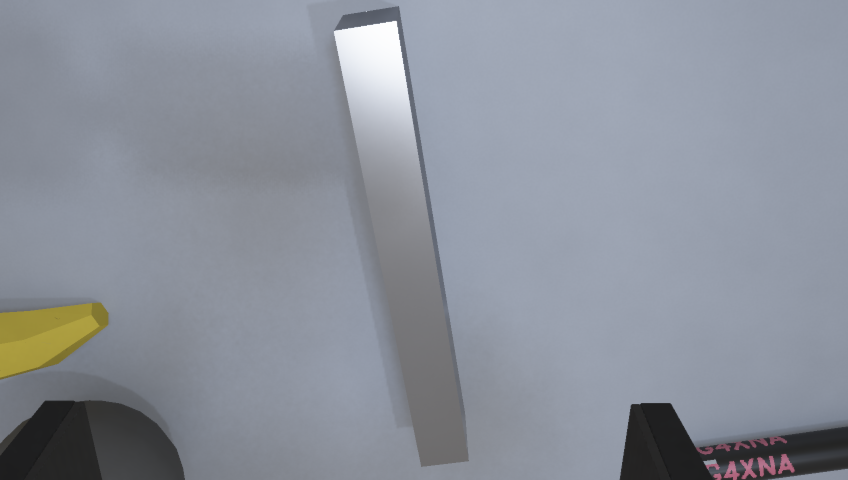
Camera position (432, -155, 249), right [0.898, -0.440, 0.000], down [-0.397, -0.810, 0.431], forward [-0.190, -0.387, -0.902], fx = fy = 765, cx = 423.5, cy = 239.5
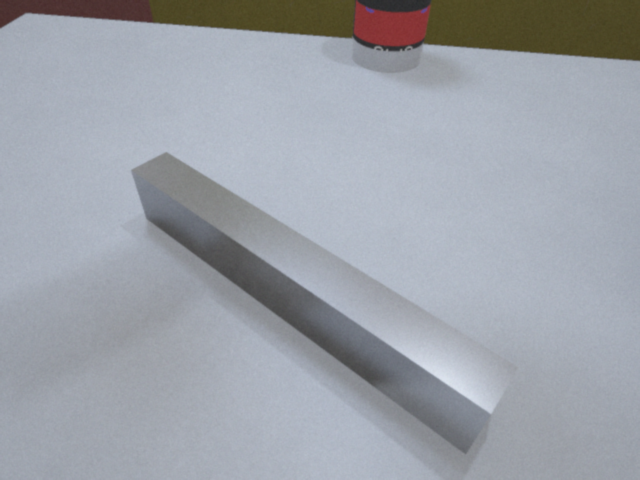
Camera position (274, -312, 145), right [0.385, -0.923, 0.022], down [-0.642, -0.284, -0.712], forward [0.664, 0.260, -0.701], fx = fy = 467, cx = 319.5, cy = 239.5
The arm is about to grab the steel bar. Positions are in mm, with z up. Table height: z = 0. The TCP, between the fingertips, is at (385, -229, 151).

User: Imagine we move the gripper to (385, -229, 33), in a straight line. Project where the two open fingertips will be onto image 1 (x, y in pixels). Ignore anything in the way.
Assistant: (247, 190) and (531, 191)

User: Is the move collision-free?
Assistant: Yes
